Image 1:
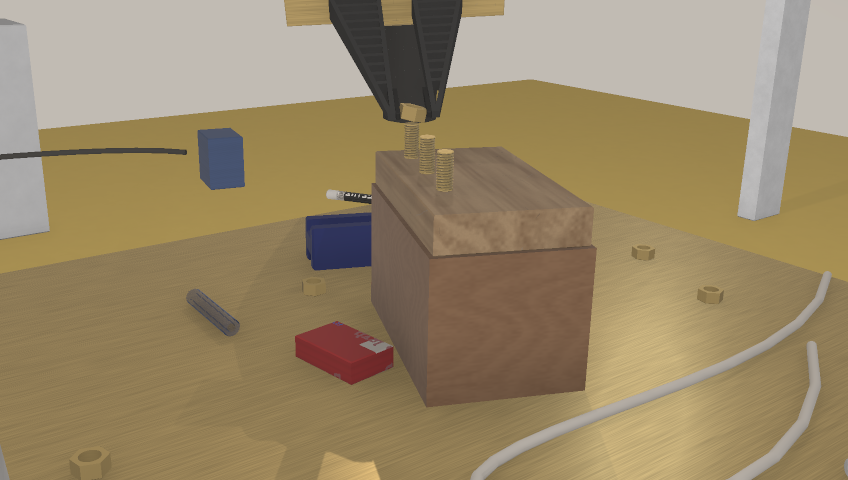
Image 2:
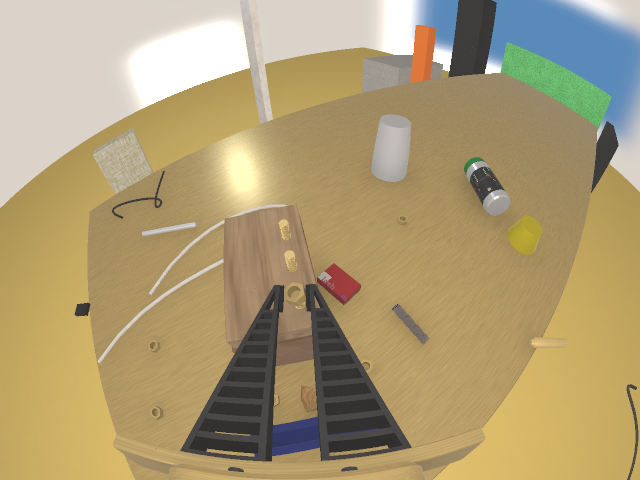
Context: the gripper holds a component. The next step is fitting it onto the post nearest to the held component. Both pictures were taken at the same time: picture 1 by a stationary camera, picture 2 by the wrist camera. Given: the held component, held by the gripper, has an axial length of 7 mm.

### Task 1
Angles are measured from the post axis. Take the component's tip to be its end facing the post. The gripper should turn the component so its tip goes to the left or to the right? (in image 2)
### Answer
So the tip goes to the left.

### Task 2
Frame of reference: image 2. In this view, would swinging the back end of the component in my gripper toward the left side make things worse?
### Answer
Yes

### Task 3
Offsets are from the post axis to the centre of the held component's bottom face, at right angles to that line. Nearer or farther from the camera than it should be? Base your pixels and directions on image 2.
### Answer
nearer

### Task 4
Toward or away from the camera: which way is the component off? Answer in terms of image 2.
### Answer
Toward the camera

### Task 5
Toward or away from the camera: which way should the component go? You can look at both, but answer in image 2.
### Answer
Away from the camera
